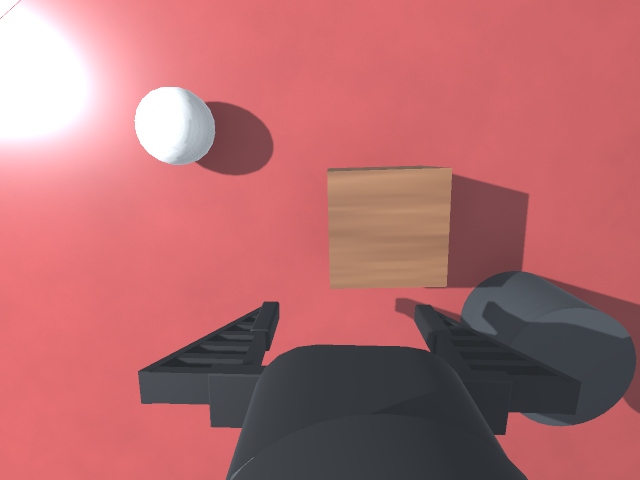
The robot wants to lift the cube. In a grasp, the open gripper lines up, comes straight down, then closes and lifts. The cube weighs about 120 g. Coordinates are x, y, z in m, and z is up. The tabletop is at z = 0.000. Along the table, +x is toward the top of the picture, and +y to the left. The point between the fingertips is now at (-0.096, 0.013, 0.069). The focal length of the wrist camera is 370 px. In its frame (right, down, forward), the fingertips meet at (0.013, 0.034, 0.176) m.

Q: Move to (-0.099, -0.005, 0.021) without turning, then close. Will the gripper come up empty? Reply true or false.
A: true

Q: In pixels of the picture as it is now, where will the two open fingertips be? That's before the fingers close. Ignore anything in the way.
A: (320, 284) and (427, 286)

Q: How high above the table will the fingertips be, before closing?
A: 0.021 m

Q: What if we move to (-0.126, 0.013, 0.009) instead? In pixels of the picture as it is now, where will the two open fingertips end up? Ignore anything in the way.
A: (292, 317) and (390, 319)

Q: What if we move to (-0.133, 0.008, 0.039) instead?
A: (296, 351) and (407, 353)

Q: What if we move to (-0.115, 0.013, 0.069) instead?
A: (280, 346) and (412, 349)

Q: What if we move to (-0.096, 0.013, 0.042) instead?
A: (285, 291) and (403, 293)

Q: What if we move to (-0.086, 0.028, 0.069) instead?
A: (247, 291) and (383, 294)

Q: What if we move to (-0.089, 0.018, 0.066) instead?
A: (269, 294) and (403, 297)

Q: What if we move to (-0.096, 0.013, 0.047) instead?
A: (284, 294) and (405, 296)

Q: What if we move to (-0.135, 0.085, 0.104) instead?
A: (97, 432) and (252, 436)
